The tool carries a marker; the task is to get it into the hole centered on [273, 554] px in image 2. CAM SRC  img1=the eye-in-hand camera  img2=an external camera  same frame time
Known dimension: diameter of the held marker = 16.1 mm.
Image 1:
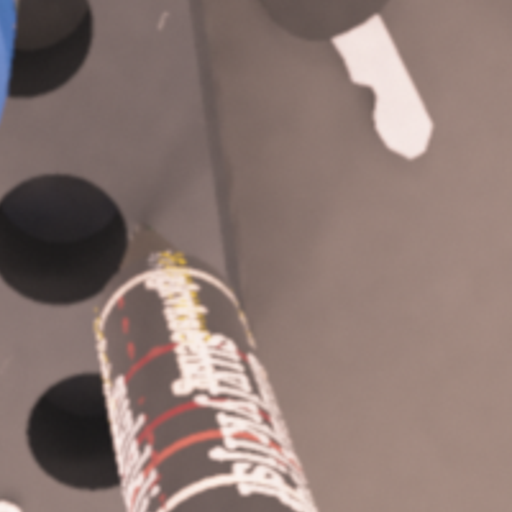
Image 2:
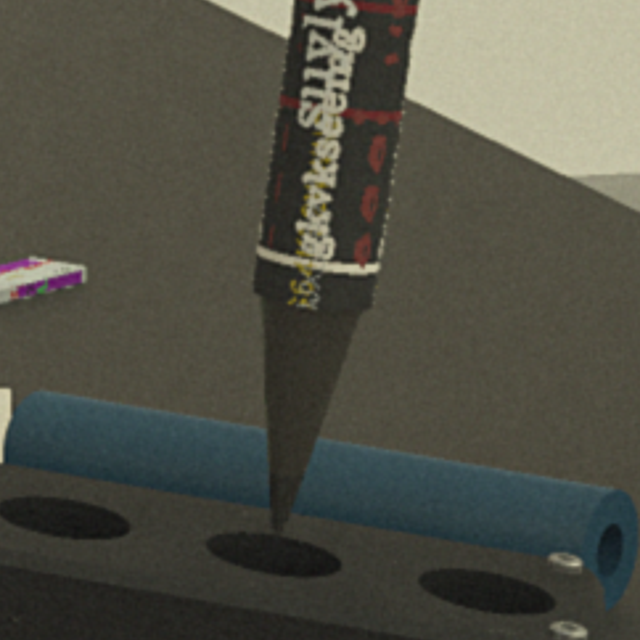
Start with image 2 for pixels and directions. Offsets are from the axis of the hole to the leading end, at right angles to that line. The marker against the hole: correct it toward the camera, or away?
toward the camera
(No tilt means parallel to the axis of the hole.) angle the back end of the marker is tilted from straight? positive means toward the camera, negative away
-4°
